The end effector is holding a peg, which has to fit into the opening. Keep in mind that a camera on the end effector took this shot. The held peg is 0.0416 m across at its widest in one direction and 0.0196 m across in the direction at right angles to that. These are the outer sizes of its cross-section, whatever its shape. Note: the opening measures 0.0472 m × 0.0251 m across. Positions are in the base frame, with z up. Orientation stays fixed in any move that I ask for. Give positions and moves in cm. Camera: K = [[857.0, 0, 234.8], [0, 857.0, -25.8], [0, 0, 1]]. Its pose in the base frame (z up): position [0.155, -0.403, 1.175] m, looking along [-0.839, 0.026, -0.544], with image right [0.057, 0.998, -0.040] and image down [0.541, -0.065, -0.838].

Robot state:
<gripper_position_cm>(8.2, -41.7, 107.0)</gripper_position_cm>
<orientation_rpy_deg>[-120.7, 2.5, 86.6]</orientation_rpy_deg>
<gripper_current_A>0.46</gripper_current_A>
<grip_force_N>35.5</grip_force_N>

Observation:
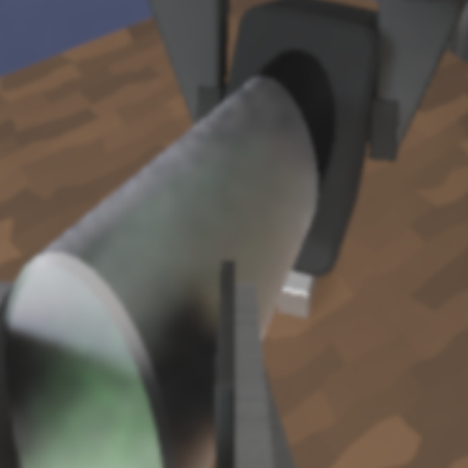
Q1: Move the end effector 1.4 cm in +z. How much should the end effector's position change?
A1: (0.0, 0.0, 1.4)
